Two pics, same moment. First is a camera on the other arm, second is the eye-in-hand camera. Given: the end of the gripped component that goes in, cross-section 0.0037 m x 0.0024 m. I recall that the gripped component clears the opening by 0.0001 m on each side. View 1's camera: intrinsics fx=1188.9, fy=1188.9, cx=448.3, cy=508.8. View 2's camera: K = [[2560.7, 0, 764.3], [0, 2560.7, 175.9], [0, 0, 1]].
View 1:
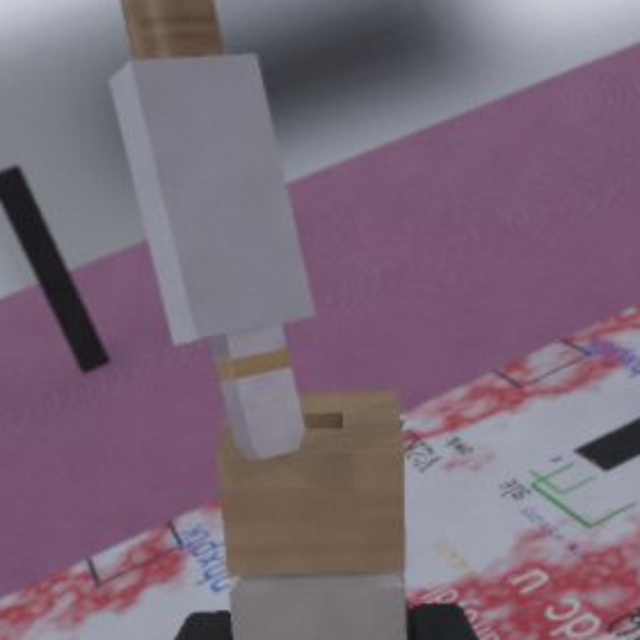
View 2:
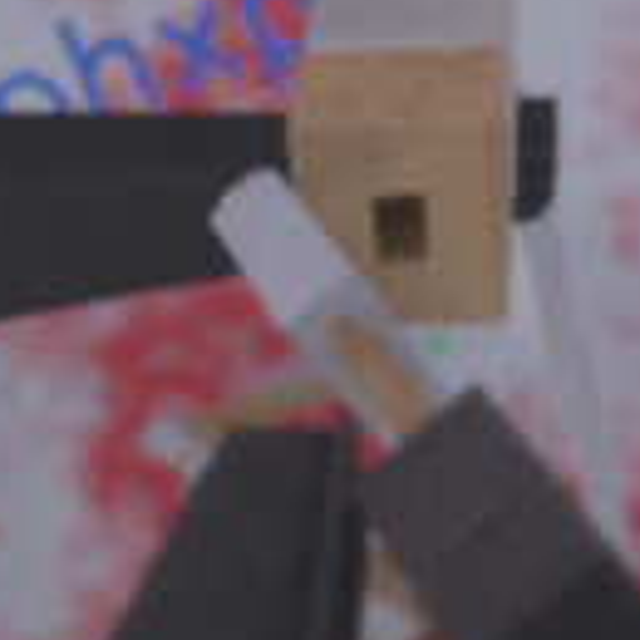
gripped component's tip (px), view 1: [274, 455]
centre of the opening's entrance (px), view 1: [312, 421]
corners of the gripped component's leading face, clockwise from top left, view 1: [250, 460], [286, 450], [298, 449], [261, 459]
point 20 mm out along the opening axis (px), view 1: [297, 110]
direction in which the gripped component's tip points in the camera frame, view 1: [0.21, 0.97, 0.15]
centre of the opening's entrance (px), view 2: [400, 229]
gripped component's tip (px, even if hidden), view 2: [255, 204]
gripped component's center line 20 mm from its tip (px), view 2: [352, 338]
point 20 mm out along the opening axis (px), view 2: [376, 457]
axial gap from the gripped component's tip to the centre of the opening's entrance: 1 mm
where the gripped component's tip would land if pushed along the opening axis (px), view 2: [257, 196]
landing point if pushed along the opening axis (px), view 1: [275, 466]

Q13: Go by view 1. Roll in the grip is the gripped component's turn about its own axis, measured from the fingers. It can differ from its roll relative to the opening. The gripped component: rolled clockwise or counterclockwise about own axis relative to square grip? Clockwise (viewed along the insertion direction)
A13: counterclockwise

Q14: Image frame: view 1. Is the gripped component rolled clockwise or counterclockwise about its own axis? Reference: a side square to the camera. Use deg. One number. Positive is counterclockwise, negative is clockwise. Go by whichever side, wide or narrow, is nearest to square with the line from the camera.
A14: 25

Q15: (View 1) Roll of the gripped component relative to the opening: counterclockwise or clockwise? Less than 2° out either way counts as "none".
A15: counterclockwise

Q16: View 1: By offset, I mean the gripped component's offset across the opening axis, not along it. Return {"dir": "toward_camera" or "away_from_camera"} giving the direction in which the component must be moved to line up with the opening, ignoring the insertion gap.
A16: {"dir": "away_from_camera"}

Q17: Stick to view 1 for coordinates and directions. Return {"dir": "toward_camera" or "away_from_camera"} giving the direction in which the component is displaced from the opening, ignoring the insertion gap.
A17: {"dir": "toward_camera"}

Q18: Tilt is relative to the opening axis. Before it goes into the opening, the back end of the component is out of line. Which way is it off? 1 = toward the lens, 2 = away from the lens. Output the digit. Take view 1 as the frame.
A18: 2

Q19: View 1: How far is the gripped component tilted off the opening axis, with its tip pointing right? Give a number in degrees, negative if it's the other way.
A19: 10

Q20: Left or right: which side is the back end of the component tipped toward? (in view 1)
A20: Left

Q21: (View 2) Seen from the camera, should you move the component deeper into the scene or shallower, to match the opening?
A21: Deeper

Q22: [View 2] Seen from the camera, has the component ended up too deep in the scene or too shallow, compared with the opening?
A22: Too shallow
